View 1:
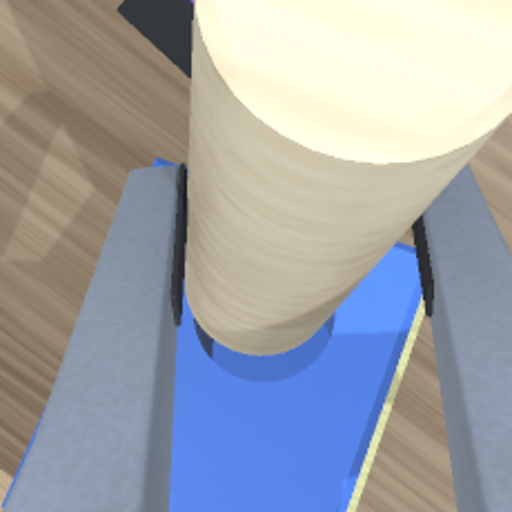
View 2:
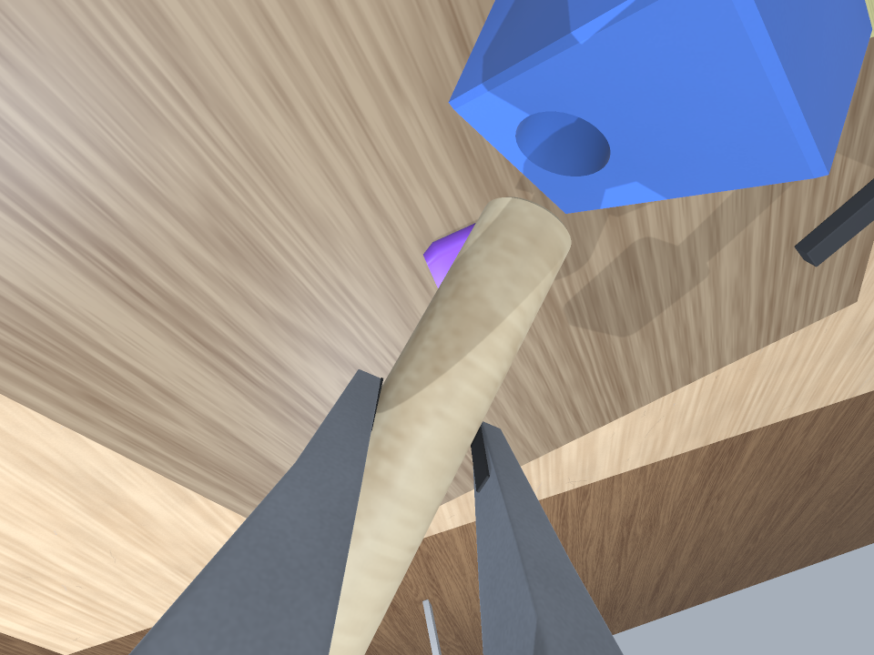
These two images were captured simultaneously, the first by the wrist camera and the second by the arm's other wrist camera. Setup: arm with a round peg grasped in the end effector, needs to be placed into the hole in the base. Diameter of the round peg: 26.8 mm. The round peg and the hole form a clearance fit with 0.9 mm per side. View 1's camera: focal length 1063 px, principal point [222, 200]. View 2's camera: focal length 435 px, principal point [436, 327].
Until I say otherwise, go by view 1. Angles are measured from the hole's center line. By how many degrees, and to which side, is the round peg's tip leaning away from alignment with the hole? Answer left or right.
7 degrees, left
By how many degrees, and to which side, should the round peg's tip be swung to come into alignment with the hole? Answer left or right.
7 degrees, right
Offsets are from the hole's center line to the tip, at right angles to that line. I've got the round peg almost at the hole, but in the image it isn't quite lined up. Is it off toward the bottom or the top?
bottom
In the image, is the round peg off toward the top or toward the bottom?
Bottom
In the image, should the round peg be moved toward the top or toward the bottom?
Top
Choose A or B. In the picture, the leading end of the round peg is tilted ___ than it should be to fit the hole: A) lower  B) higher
B
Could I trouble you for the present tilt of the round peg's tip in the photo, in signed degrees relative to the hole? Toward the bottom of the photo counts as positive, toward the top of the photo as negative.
-4°
